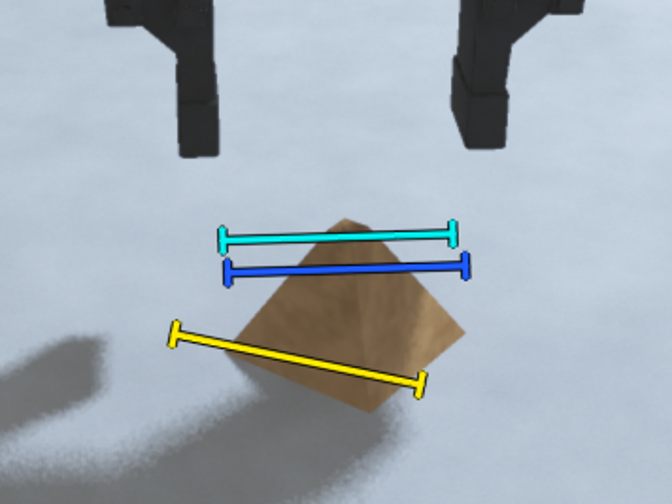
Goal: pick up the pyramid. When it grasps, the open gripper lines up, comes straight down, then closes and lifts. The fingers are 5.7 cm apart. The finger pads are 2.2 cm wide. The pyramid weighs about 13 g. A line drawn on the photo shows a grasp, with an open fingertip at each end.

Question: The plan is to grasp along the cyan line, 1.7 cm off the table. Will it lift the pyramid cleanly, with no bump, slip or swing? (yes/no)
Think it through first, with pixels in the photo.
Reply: Open fingertips: (222, 240) and (452, 233)
Way in: clear.
The fingers overlap it by 0.6 cm from their tips.
They meet a corner or a slope.
That's too steep for friction to hold.
Answer: no
